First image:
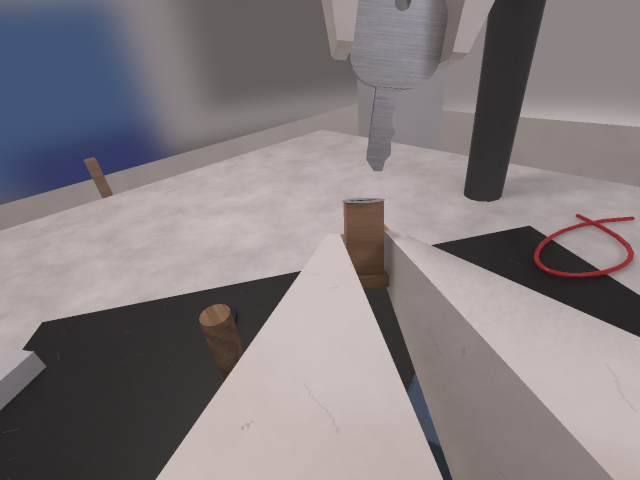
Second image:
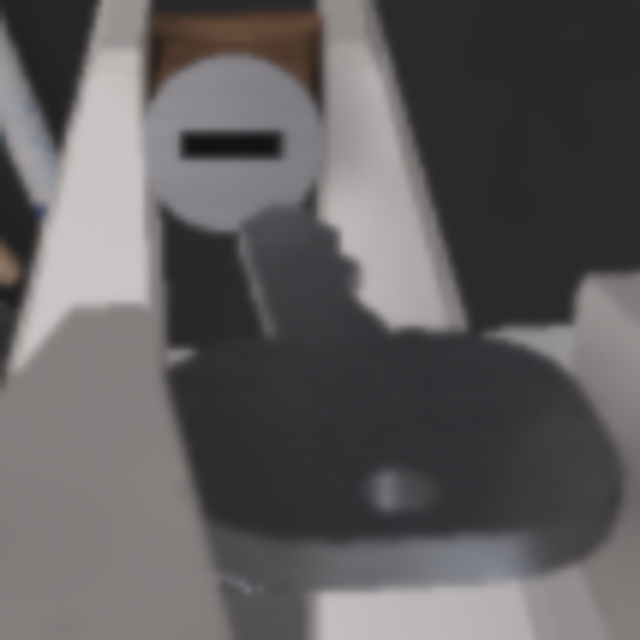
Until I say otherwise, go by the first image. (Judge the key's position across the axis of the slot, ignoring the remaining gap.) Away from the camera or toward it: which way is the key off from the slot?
toward
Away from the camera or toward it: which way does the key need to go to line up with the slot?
away
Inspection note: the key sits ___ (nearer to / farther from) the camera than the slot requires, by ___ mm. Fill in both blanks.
Nearer to, 2.1 mm
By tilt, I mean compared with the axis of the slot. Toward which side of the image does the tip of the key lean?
Left
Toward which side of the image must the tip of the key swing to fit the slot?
Right
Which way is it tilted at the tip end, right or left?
left
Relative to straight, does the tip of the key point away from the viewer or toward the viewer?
away
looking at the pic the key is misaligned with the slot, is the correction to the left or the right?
to the left
